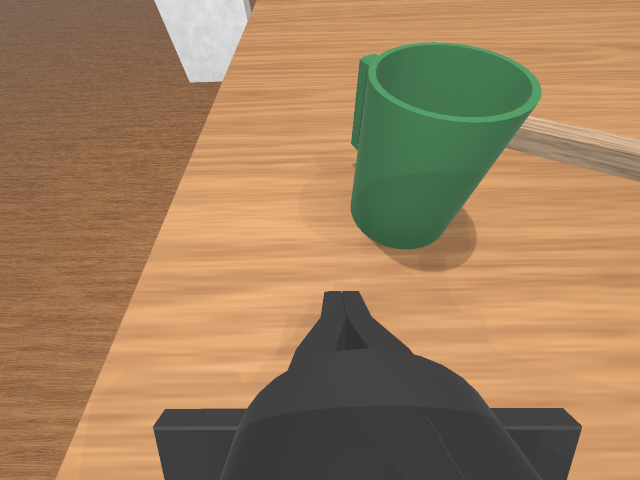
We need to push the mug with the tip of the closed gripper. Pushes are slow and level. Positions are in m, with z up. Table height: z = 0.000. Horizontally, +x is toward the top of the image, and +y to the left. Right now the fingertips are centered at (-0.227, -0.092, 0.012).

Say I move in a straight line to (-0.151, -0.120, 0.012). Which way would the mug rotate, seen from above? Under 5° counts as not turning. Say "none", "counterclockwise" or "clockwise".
clockwise

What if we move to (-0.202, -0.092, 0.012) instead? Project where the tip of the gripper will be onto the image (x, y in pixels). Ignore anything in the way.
(339, 269)
